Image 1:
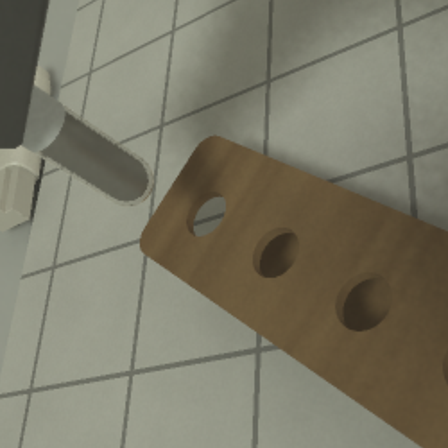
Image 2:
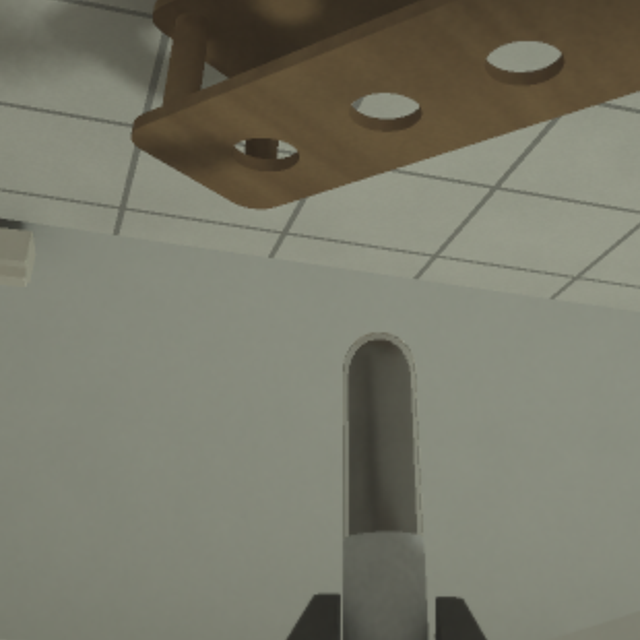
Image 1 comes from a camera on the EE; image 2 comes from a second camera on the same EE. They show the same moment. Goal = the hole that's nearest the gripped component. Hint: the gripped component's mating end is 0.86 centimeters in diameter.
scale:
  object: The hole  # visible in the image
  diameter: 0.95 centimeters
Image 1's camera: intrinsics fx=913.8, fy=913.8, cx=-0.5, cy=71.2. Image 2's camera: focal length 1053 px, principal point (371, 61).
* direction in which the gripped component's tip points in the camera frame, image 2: [-0.02, -0.82, 0.57]
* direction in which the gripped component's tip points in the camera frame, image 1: [0.74, 0.49, 0.46]
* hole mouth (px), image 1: (275, 252)
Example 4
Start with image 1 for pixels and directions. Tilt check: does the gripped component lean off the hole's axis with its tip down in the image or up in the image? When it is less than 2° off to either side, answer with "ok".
ok
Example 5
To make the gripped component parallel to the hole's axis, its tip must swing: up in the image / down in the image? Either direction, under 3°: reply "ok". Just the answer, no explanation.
ok
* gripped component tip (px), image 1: (144, 191)
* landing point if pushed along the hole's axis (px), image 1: (250, 265)
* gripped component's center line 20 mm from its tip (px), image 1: (56, 134)
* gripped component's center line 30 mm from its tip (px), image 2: (385, 619)
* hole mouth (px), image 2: (385, 113)
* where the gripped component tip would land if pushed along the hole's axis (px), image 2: (382, 133)
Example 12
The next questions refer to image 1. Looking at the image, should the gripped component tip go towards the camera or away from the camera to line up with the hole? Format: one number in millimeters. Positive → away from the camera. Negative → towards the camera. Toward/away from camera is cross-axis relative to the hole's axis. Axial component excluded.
-3
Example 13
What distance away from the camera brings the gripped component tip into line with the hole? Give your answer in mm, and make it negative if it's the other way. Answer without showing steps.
-3
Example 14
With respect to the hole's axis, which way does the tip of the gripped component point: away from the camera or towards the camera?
away
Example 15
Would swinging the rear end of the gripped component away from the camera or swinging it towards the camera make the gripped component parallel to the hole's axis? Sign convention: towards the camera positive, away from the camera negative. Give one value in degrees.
-2.2
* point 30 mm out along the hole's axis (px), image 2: (380, 338)
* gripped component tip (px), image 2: (378, 334)
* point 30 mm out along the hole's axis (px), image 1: (158, 169)
